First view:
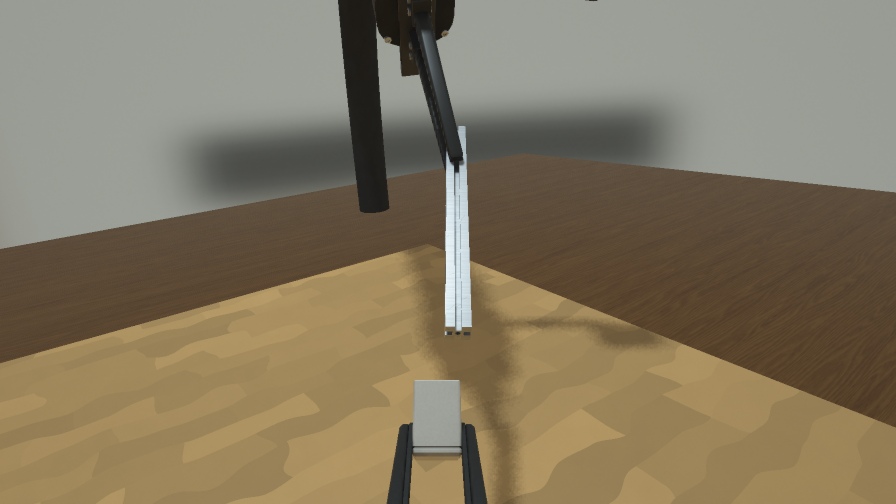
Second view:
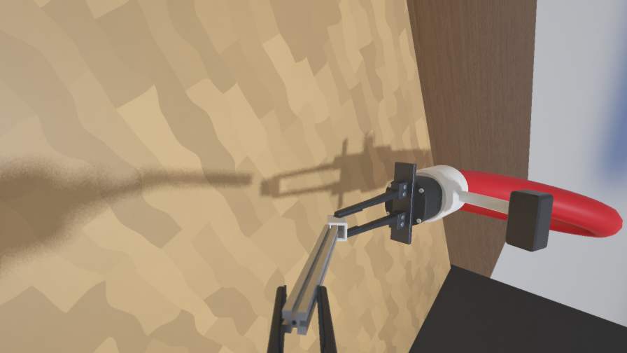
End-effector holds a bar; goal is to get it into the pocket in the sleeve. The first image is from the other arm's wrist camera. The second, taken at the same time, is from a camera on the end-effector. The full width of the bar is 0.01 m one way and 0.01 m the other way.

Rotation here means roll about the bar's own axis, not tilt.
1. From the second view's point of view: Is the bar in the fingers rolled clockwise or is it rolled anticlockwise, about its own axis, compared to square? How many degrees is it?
0 degrees
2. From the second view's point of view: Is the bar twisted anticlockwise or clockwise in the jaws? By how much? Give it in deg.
0 degrees
